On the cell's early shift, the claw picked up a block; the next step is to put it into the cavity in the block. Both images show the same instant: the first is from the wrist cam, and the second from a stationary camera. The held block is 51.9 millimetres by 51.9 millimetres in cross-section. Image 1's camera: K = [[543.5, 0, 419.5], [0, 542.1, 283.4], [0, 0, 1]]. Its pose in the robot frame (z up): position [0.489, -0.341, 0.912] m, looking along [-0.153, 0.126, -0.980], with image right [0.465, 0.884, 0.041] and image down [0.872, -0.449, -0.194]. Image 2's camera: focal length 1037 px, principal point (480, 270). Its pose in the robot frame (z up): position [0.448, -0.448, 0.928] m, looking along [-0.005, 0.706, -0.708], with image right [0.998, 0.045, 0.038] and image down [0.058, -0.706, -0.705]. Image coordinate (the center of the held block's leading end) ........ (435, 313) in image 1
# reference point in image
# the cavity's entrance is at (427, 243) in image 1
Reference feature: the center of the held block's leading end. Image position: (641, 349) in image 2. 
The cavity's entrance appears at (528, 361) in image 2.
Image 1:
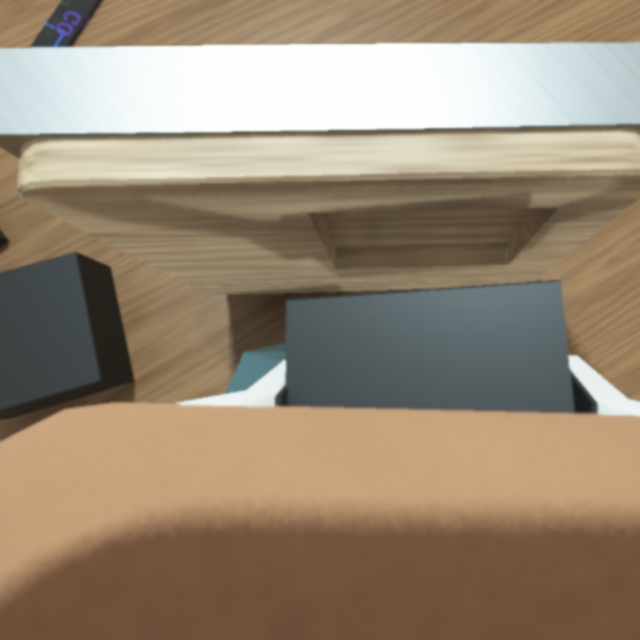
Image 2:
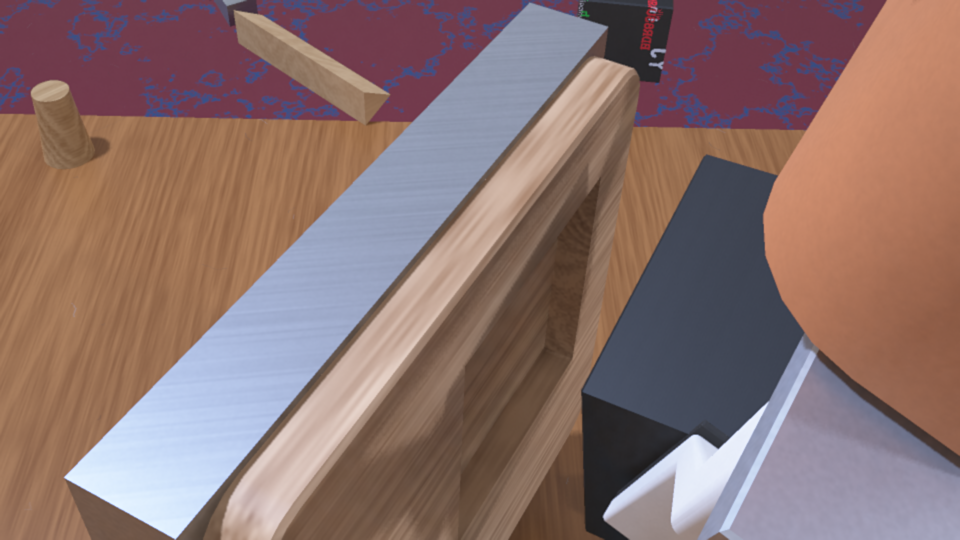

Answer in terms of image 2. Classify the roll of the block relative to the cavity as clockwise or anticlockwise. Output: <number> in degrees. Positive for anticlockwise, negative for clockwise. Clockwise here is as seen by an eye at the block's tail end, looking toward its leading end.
+11
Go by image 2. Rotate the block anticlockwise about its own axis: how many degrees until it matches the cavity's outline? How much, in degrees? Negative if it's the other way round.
-11
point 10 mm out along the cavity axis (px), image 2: (574, 381)
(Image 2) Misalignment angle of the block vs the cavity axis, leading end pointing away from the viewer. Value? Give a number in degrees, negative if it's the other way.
+2
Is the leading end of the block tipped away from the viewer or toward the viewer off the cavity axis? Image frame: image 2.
away
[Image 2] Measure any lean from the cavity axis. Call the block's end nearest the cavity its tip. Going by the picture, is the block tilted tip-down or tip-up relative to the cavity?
tip-down
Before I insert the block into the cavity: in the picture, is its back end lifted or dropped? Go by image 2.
Lifted
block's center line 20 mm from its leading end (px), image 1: (439, 401)
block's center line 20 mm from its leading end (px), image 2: (749, 389)
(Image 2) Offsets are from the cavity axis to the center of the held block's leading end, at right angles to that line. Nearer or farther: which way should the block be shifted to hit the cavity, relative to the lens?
Farther
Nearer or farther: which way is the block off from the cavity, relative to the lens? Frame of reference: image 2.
Nearer
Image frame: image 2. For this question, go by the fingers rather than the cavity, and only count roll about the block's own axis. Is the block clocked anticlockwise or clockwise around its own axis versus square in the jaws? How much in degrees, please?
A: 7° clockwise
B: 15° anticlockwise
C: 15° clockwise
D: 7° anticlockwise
D
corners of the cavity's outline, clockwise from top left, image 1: (307, 213), (559, 207), (509, 264), (335, 269)
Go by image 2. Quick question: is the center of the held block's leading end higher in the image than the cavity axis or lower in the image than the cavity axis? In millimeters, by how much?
higher, 10.4 mm
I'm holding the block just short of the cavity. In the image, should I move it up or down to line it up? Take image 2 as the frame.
down
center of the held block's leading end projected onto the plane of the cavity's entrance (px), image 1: (431, 225)
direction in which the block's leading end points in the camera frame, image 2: [-0.88, -0.32, 0.34]
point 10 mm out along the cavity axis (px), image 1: (429, 279)
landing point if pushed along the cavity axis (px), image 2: (534, 305)
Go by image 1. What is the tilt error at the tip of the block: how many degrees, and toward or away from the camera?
3° away from the camera
